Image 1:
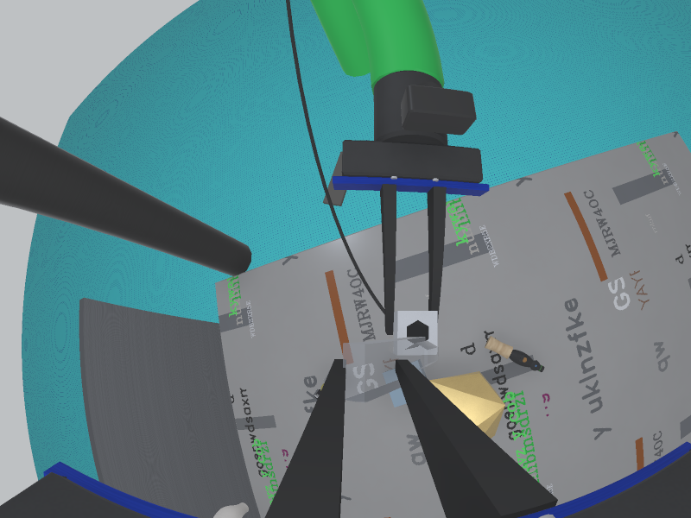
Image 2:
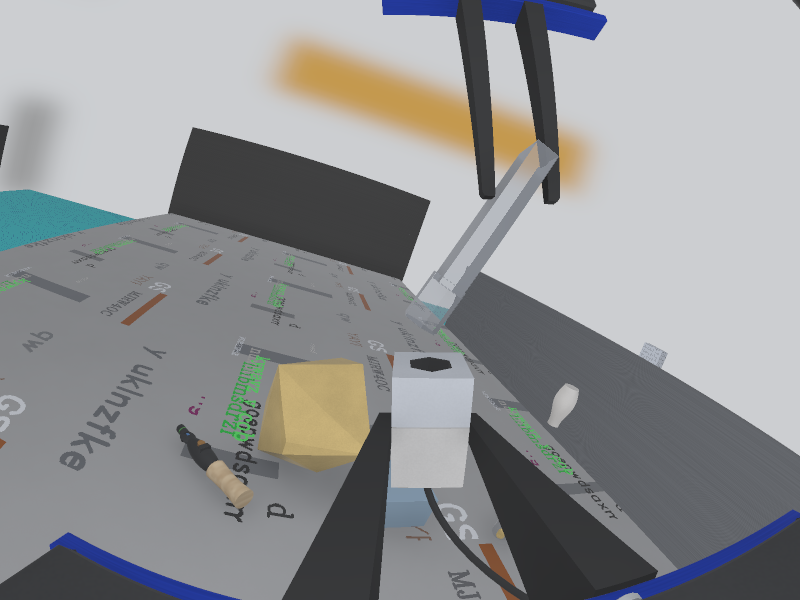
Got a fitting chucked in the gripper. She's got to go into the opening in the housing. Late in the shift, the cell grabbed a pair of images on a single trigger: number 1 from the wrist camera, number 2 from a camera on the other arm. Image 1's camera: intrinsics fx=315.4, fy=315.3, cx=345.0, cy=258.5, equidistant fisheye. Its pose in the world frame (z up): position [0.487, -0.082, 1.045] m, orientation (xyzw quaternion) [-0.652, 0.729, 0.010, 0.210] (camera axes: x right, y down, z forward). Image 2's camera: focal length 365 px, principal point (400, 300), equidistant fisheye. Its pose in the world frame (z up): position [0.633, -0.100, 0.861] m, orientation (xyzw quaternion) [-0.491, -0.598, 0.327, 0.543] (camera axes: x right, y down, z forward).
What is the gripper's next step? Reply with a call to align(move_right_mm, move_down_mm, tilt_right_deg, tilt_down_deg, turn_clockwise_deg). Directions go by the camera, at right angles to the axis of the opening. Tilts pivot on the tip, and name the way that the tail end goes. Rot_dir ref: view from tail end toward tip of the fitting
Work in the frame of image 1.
align(-4.1, -14.2, 34, 0, 1)
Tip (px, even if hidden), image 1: (427, 353)
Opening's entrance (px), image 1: (417, 332)
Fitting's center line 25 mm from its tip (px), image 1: (414, 357)
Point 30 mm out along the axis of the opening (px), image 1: (427, 333)
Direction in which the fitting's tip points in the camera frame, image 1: [0.57, 0.17, 0.81]
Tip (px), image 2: (419, 323)
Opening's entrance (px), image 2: (430, 363)
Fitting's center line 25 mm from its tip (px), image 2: (453, 276)
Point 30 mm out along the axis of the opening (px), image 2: (433, 290)
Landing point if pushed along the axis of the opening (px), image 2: (418, 353)
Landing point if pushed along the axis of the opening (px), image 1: (423, 351)

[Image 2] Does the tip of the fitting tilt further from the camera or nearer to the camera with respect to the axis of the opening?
Nearer
